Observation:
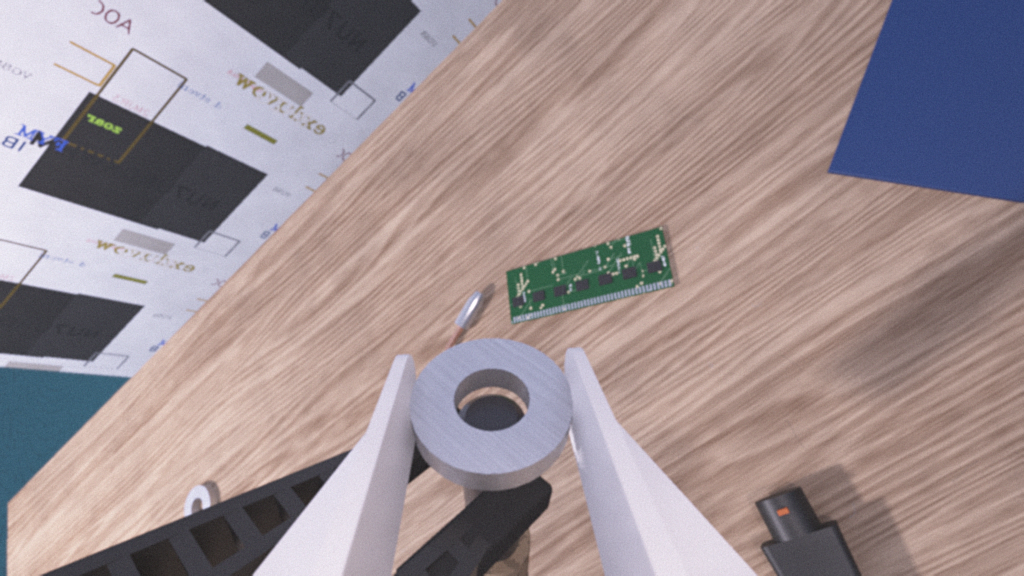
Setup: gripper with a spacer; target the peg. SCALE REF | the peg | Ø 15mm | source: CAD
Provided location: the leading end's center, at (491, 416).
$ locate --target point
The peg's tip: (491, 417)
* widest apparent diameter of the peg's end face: 52 px
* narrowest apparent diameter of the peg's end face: 44 px
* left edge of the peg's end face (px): (465, 418)
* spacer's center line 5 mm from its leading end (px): (491, 402)
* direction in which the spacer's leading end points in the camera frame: [-0.02, 0.75, 0.66]
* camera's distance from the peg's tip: 11.4 cm
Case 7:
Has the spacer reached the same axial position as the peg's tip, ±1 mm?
yes
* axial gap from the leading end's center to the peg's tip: 0.4 mm
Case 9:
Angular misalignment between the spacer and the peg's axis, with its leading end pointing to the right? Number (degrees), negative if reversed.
-0.7
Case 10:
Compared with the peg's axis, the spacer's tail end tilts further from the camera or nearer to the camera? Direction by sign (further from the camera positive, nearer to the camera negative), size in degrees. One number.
0.0
